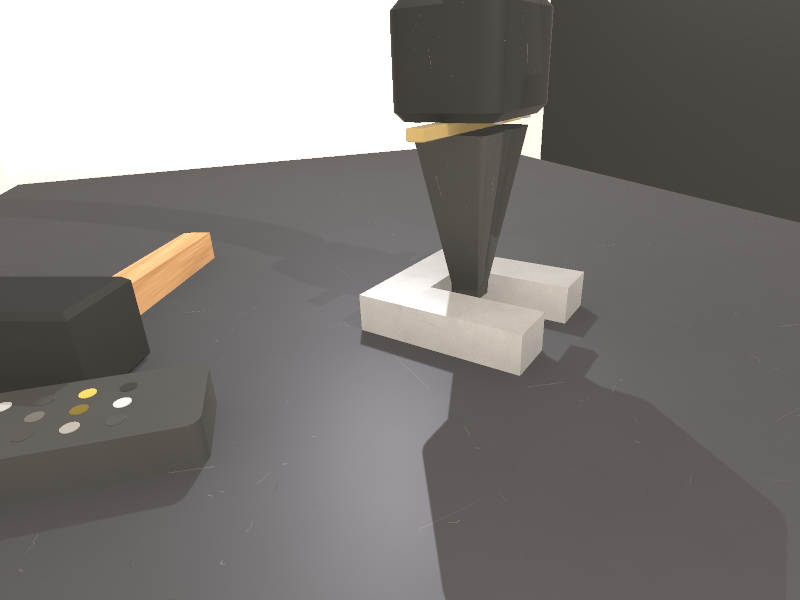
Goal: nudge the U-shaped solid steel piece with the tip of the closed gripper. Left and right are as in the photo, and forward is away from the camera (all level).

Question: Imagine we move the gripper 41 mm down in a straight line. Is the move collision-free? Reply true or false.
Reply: false
